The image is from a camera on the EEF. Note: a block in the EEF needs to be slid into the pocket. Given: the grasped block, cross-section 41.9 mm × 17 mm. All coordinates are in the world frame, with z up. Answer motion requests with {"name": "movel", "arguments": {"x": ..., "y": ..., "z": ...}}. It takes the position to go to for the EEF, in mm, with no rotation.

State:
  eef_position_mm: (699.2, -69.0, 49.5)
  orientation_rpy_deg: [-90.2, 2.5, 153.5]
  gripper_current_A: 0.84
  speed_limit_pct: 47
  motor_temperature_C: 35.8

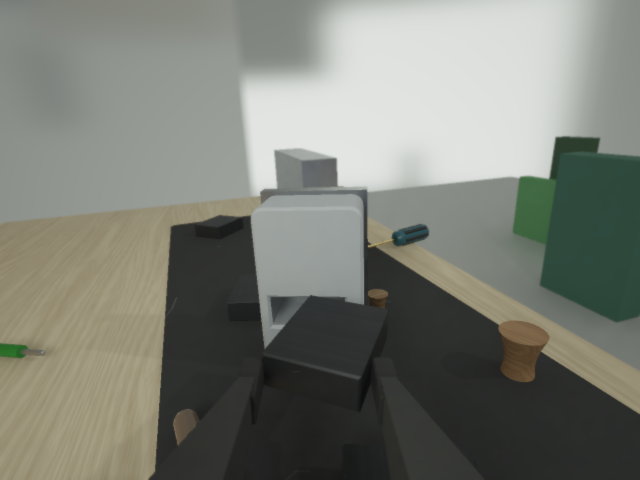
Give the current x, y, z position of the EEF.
(699.2, -69.0, 49.5)
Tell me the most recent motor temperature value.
35.8 C
